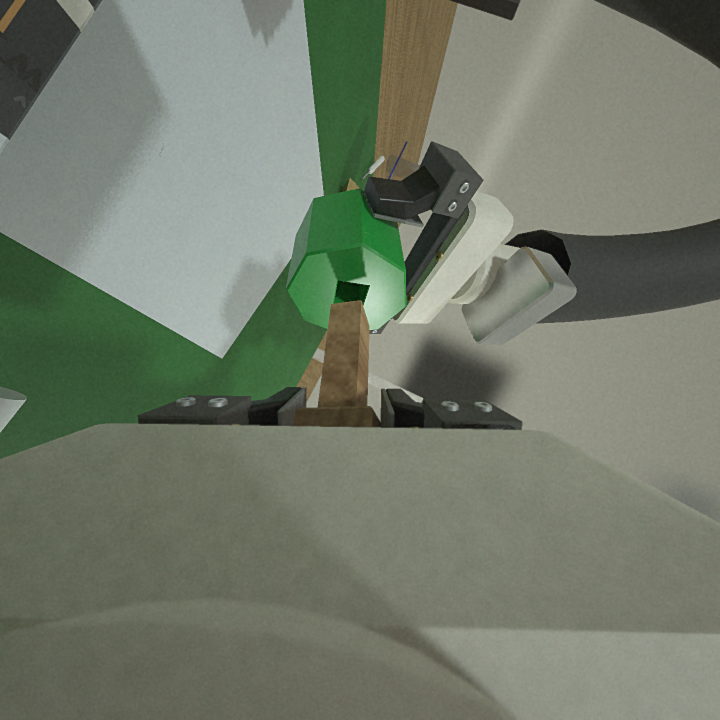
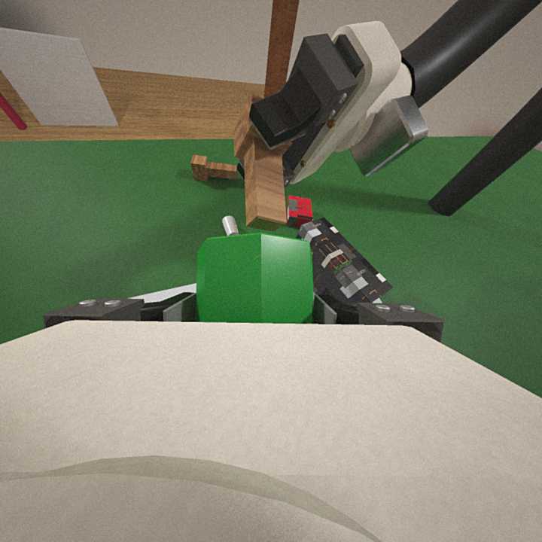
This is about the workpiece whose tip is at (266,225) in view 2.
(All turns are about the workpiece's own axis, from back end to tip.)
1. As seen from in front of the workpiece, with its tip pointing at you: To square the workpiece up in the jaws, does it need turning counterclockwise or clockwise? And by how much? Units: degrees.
12.8° counterclockwise
